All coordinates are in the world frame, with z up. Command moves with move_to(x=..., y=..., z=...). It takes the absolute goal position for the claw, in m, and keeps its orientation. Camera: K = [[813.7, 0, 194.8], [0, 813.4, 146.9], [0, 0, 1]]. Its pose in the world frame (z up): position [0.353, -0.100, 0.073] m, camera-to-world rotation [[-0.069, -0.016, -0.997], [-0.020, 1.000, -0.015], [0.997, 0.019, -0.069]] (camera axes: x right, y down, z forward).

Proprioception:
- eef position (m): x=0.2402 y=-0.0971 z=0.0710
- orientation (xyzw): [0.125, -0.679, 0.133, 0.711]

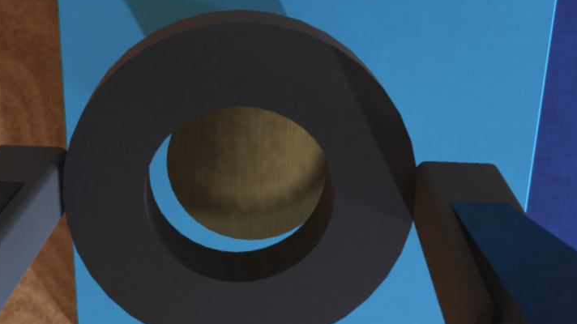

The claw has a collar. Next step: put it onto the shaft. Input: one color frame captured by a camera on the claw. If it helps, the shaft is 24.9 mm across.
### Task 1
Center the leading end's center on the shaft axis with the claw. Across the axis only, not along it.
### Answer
move_to(x=0.2402, y=-0.0971, z=0.0728)
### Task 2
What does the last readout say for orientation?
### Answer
[0.125, -0.679, 0.133, 0.711]
